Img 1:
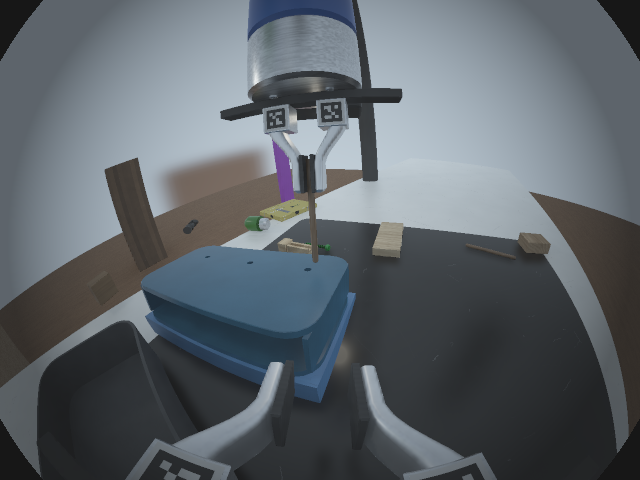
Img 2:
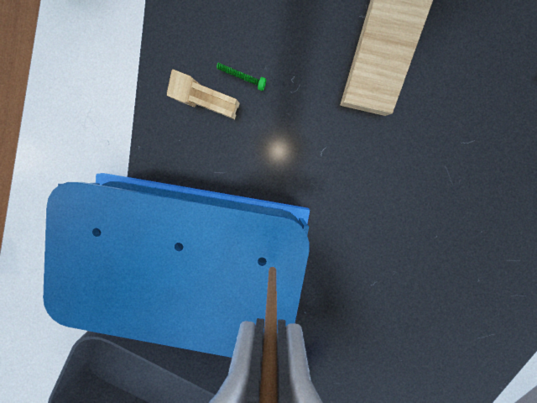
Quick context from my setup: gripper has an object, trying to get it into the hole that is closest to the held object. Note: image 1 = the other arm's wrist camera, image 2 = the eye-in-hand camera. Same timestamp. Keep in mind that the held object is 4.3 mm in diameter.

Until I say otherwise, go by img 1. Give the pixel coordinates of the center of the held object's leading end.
(315,262)
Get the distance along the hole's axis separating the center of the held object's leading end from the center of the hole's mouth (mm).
6.4
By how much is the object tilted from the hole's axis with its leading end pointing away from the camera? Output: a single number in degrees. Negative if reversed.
0
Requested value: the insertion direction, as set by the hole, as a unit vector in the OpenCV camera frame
[0.06, 0.95, 0.32]
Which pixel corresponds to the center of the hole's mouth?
(307,269)
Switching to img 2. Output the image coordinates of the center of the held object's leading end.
(272,269)
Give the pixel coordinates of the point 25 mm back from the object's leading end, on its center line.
(271,294)
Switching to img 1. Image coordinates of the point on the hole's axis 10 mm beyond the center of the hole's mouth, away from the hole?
(306,256)
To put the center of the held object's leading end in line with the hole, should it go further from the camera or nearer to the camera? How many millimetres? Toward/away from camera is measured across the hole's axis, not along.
3.0 mm further
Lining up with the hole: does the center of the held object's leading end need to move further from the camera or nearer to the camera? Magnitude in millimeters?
3.0 mm further
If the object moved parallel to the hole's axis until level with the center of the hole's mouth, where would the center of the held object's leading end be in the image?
(316,270)
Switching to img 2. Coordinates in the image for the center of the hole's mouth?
(262,261)
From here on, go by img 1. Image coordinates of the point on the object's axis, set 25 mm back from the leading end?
(313,227)
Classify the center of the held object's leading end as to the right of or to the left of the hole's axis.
Right
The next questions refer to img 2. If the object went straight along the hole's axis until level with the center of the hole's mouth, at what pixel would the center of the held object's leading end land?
(272,264)
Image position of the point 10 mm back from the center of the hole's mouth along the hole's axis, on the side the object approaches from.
(260,269)
